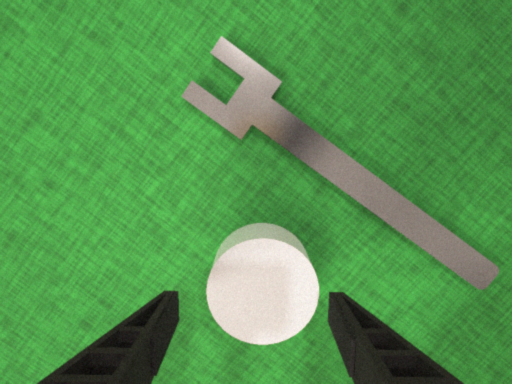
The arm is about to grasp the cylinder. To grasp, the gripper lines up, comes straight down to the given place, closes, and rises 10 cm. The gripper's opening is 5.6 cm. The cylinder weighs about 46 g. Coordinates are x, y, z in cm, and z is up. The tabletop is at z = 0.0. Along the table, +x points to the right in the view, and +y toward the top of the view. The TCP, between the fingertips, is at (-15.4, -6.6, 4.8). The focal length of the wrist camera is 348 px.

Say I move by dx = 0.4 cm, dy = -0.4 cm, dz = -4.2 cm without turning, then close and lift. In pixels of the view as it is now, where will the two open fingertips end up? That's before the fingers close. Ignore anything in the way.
(204, 272) and (317, 273)

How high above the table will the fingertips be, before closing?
0.6 cm

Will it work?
Yes
